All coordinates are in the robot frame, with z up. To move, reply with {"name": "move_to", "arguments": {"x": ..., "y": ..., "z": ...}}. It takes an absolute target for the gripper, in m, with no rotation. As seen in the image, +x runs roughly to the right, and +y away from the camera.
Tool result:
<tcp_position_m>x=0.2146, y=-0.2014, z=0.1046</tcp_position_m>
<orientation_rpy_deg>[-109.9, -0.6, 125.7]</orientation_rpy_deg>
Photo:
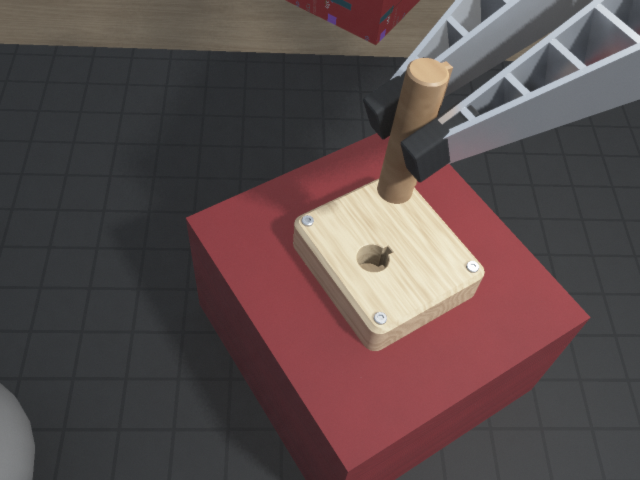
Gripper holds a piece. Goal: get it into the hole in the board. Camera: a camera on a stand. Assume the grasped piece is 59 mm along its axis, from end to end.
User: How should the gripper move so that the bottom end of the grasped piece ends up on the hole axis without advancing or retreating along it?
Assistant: {"name": "move_to", "arguments": {"x": 0.2113, "y": -0.2079, "z": 0.1046}}
